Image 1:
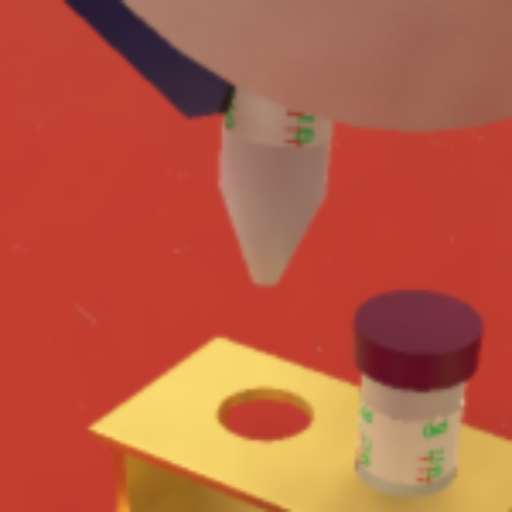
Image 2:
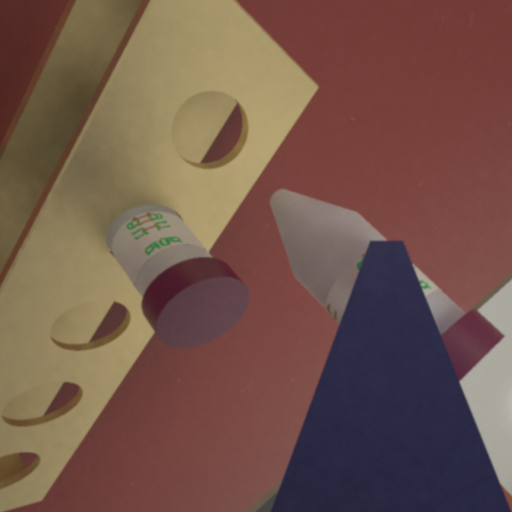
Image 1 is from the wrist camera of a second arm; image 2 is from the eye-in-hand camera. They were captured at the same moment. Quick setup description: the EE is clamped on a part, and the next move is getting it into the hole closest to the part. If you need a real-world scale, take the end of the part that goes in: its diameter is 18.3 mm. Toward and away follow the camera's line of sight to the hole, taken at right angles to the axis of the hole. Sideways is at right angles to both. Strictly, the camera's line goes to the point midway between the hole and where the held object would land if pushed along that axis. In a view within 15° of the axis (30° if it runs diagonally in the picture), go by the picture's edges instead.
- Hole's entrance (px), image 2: (212, 132)
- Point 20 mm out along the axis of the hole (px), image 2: (257, 178)
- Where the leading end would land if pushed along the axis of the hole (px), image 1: (265, 413)
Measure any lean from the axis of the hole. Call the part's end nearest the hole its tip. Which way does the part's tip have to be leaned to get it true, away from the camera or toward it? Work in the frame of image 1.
Away
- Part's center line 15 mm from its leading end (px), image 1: (271, 197)
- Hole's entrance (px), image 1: (265, 413)
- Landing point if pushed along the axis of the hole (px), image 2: (213, 132)
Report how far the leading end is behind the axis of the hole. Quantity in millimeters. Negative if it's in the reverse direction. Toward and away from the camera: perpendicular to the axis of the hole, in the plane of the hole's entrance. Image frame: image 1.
0.2
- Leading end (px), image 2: (278, 198)
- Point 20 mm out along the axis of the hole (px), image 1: (265, 320)
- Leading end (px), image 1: (264, 280)
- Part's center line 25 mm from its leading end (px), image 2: (356, 275)
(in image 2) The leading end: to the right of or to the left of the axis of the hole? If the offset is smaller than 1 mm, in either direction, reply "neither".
neither
